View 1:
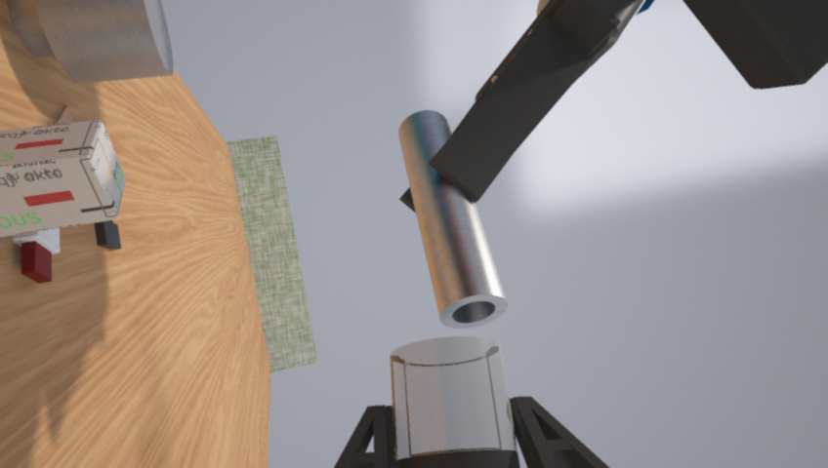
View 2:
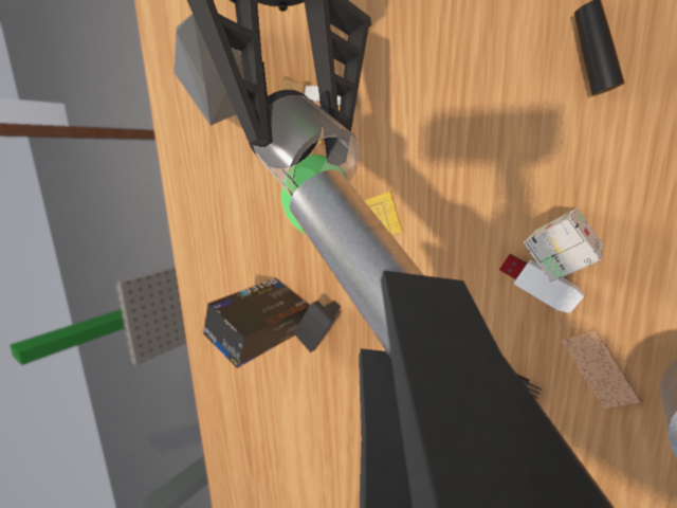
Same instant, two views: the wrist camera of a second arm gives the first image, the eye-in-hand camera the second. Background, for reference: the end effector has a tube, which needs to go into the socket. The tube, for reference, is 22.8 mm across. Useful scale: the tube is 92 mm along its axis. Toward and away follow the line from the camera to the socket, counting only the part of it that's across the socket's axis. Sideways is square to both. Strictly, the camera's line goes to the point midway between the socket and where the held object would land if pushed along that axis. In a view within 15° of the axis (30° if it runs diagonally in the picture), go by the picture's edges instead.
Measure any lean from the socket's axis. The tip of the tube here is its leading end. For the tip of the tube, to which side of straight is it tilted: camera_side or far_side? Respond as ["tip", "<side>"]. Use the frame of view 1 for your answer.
["tip", "camera_side"]
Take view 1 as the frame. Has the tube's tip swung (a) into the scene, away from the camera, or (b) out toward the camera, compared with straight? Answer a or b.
b
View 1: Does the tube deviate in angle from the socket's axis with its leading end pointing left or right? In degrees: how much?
right, 7 degrees
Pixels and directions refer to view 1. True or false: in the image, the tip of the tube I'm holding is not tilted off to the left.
True
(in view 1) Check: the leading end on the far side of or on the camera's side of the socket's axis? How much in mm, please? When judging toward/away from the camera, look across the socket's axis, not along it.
far side, 6 mm
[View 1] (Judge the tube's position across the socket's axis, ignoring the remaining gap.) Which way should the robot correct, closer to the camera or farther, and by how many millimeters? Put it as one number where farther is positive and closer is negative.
-6 mm
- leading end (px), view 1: [473, 312]
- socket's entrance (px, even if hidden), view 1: [445, 352]
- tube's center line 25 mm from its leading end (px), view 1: [456, 251]
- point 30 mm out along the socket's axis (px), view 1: [435, 264]
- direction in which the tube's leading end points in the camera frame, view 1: [0.16, 0.78, -0.61]
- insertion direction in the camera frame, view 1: [0.06, 0.87, -0.48]
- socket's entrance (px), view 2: [325, 169]
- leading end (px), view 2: [317, 194]
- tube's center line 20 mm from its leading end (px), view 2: [348, 236]
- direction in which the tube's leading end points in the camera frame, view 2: [-0.54, -0.75, 0.38]
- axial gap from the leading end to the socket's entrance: 14 mm
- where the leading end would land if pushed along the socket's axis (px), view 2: [298, 174]
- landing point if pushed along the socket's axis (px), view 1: [479, 354]
